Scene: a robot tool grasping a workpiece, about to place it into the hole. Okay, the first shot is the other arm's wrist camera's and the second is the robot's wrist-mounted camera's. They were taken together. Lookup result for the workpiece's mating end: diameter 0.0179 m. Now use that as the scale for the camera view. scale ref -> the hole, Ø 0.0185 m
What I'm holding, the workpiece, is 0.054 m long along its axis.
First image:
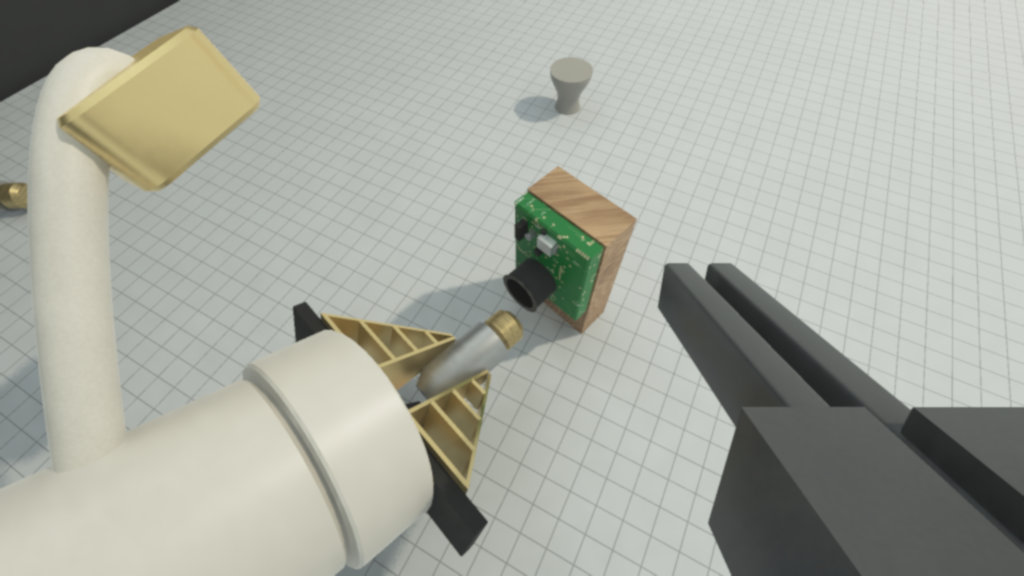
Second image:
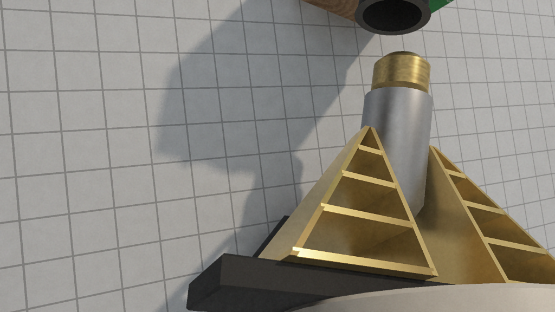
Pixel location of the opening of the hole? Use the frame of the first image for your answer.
[519, 293]
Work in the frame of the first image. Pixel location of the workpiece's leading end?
[513, 320]
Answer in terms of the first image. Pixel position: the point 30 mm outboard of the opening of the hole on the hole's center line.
[474, 332]
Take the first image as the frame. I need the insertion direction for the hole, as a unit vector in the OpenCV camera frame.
[0.71, -0.61, 0.35]
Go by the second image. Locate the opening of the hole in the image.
[391, 16]
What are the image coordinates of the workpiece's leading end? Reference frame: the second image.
[402, 60]
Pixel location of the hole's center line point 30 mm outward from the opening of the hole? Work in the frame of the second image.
[381, 104]
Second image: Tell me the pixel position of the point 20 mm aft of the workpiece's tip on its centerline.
[396, 117]
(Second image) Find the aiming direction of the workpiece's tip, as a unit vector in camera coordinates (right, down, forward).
[0.17, -0.97, 0.19]
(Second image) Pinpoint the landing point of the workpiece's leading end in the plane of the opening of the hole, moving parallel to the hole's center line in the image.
[406, 27]
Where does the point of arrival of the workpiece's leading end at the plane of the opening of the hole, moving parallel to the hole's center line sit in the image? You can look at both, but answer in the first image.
[531, 305]
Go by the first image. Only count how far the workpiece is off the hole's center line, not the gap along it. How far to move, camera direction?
1 mm away from the camera.
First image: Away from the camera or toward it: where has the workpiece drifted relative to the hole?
Toward it
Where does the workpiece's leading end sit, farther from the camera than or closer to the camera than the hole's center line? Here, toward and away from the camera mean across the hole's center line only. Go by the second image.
Farther
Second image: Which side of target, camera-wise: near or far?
Far.
